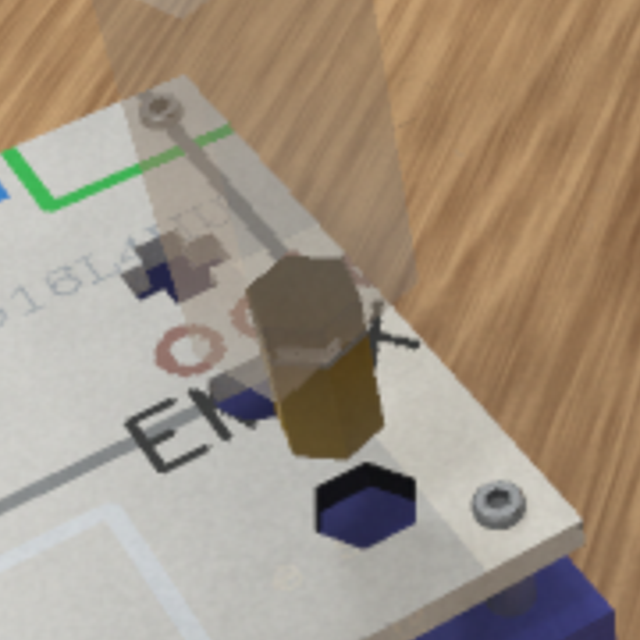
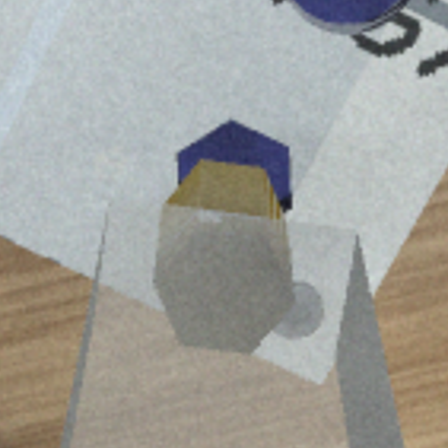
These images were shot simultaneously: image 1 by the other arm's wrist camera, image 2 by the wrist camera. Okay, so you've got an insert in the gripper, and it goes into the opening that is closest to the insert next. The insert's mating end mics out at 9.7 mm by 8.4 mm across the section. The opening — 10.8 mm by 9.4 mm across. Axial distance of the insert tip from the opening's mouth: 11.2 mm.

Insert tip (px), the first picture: [331, 424]
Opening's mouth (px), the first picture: [365, 504]
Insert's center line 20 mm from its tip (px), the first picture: [294, 255]
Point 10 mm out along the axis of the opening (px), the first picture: [349, 431]
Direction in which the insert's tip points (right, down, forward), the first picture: [0.07, 0.66, 0.74]
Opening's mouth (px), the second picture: [234, 180]
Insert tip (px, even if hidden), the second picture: [224, 213]
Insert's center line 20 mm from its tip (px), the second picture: [224, 316]
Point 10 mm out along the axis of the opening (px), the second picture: [235, 222]
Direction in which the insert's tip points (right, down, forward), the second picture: [0.00, -0.32, 0.95]
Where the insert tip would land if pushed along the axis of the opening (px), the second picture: [224, 168]
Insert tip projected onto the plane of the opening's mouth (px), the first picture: [350, 506]
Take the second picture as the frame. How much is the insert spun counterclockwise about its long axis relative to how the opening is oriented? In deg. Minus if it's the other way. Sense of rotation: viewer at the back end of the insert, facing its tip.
19
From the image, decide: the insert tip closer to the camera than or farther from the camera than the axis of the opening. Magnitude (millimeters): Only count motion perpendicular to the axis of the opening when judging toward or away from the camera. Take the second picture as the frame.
1.1 mm closer
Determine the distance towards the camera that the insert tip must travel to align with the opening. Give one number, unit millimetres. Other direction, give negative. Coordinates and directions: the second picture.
-1.1
